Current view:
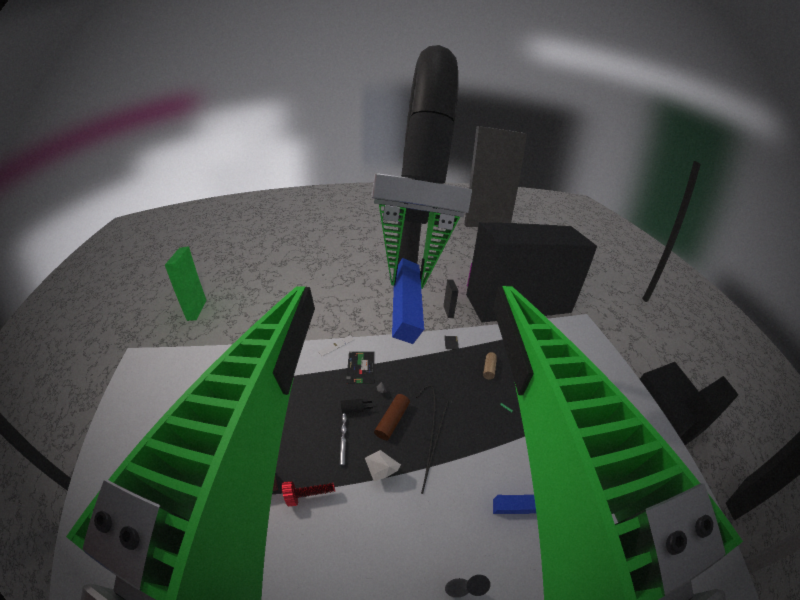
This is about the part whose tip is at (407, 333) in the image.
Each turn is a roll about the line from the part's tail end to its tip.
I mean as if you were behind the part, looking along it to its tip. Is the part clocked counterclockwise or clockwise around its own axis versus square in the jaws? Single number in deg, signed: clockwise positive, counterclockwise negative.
-17
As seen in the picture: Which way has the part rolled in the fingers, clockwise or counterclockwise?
clockwise
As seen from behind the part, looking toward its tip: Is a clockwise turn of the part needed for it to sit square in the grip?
yes
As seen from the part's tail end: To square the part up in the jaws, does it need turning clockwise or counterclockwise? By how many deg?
17° clockwise
